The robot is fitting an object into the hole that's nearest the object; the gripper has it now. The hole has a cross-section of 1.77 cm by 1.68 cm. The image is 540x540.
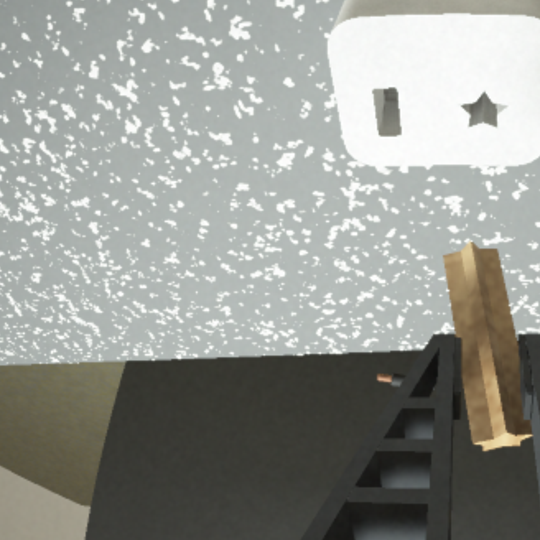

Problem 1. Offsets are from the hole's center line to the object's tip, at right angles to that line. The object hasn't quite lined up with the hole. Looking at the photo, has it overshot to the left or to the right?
It has overshot to the left.

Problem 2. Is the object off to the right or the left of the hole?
It's off to the left.

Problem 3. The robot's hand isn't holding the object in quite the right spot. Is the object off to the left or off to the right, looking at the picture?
It's off to the left.

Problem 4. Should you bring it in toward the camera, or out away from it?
Out away from it

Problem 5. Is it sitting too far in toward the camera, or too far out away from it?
Too far in toward the camera

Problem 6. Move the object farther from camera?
Yes

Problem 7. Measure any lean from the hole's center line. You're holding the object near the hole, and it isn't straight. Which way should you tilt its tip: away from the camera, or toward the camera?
away

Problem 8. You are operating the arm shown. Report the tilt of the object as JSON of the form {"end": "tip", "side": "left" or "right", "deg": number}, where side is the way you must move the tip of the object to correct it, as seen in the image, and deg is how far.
{"end": "tip", "side": "right", "deg": 8}

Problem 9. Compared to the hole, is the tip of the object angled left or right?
Left.

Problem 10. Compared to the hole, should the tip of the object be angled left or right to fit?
Right.
